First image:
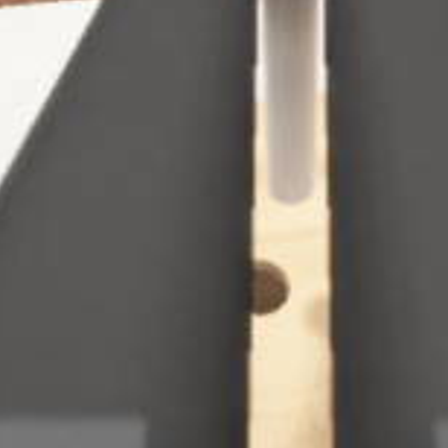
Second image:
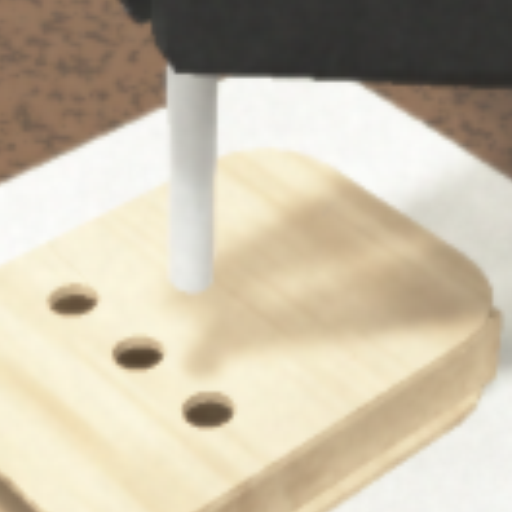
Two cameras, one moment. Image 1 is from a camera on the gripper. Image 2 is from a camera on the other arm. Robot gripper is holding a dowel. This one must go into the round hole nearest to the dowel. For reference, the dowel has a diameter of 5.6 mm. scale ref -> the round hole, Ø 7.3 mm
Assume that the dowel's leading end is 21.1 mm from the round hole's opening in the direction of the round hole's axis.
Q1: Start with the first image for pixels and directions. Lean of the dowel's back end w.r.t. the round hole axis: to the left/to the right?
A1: Left
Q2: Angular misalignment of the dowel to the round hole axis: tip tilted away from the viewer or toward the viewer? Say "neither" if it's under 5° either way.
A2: neither
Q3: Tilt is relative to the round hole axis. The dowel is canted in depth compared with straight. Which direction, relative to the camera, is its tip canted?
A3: Away from the camera
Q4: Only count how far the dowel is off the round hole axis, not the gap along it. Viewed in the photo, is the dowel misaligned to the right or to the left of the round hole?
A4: Right
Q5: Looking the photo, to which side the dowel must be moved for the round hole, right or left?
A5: Left
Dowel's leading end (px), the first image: (290, 182)
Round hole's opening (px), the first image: (259, 287)
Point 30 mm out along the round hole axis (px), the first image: (277, 128)
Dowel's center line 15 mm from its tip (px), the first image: (290, 98)
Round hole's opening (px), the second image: (208, 409)
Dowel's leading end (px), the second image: (191, 277)
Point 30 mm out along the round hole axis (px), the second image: (192, 228)
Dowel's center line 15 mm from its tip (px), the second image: (192, 180)
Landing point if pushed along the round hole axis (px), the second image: (202, 399)
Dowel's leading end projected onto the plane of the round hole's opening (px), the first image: (277, 289)
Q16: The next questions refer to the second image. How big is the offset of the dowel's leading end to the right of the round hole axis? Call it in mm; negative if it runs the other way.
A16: -0.7
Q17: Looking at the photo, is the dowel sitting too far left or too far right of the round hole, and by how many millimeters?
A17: Too far left, 0.7 mm
